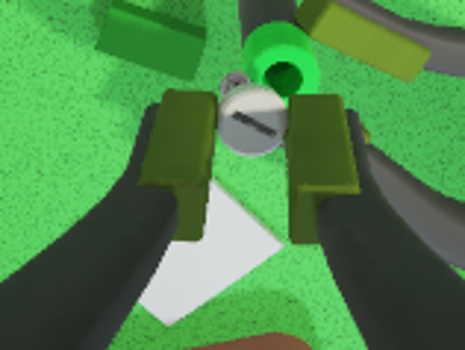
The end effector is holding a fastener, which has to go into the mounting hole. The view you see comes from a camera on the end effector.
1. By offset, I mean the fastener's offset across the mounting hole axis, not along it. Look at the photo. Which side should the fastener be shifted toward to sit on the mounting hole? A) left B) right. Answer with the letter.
B
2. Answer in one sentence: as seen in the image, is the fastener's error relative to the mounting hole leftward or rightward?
Its error is leftward.
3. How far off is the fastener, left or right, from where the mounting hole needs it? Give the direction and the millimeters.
7 mm left
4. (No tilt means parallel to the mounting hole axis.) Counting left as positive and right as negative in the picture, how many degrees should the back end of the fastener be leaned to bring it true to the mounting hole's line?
7°
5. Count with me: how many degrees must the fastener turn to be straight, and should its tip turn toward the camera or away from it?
6 degrees, toward the camera.
